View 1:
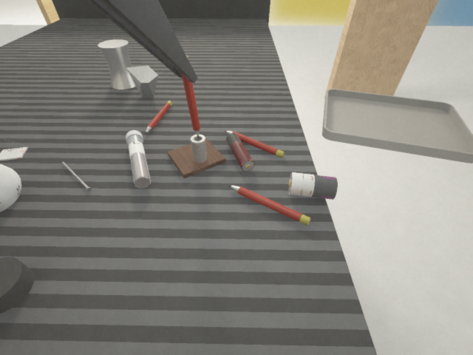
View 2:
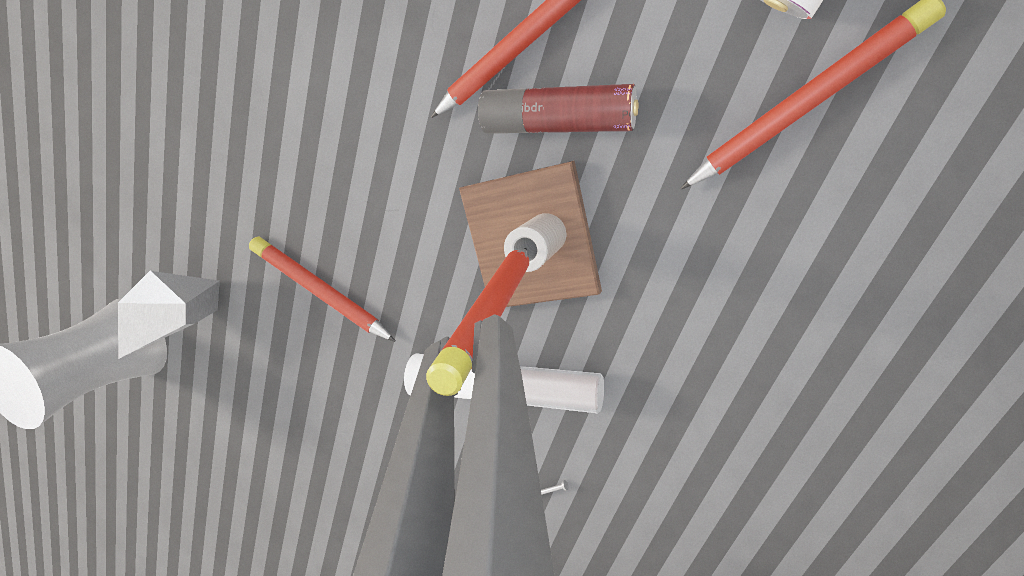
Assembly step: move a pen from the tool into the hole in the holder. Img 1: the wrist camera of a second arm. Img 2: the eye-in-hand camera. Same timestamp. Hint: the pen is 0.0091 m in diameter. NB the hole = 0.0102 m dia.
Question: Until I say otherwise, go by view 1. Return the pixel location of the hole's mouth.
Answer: (197, 138)
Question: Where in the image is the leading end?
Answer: (198, 137)
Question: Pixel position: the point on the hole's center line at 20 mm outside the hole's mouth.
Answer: (196, 124)
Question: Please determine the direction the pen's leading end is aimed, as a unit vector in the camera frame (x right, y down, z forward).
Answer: [0.04, 0.62, 0.79]
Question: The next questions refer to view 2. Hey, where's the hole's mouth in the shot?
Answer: (525, 250)
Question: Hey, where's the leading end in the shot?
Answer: (525, 248)
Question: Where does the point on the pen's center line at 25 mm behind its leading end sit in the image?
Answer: (512, 270)
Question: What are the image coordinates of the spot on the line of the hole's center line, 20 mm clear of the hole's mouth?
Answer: (508, 262)
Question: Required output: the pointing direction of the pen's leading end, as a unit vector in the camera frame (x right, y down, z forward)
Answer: [0.22, -0.38, 0.90]
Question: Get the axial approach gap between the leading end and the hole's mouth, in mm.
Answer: 1.1
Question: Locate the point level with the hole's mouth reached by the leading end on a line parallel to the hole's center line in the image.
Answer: (526, 248)
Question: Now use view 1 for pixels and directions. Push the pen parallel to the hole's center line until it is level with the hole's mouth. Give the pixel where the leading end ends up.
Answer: (198, 138)
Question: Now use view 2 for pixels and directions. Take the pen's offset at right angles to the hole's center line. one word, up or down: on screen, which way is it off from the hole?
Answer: up
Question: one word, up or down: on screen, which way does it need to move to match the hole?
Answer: down
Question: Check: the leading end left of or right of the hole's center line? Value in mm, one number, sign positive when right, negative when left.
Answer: +0.5
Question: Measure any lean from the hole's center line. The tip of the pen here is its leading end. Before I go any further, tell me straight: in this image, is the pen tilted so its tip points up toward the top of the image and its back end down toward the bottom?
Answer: Yes
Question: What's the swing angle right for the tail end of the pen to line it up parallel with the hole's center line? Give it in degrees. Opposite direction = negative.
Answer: -7
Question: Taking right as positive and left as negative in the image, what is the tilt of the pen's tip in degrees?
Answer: -7°
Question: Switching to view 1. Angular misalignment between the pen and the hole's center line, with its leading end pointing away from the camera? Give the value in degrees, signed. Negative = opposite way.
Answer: +7
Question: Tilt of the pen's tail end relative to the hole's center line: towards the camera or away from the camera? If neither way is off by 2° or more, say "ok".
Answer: towards
